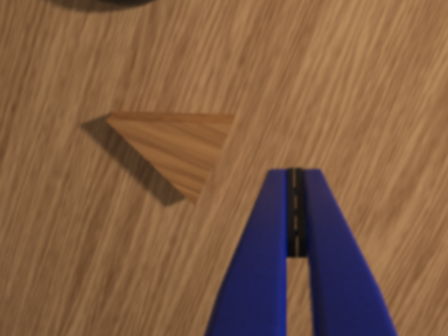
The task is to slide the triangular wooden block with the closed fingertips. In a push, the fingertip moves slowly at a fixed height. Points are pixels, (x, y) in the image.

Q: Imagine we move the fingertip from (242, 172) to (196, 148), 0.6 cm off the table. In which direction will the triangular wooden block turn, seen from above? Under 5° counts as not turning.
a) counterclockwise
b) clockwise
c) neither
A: c
